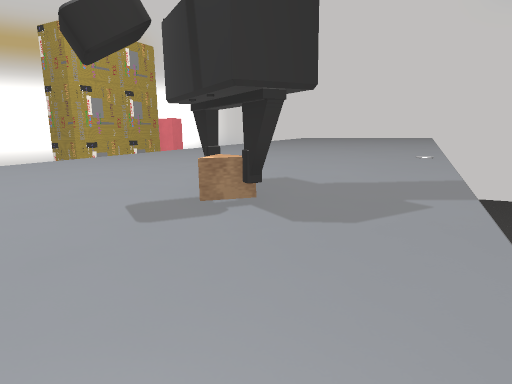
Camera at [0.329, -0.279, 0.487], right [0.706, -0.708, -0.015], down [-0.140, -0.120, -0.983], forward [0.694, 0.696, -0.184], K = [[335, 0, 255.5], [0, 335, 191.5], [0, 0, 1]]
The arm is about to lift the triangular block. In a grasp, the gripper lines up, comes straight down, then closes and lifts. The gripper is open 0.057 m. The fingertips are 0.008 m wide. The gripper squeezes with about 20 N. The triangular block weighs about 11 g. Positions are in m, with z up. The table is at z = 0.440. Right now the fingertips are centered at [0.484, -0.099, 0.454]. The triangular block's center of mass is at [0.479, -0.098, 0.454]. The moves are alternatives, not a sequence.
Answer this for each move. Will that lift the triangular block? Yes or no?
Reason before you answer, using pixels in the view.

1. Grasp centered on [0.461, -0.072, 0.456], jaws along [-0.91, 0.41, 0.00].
Open fingertips: [139, 176] and [219, 171]
Their height above the table: 0.016 m
Way in: a finger hits the triangular block at [222, 155].
Answer: No

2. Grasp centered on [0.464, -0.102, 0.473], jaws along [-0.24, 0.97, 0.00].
Open fingertips: [177, 150] and [246, 152]
Their height above the table: 0.033 m
Way in: clear.
Between the pads: nothing. They close 0.004 m short of it.
Answer: No
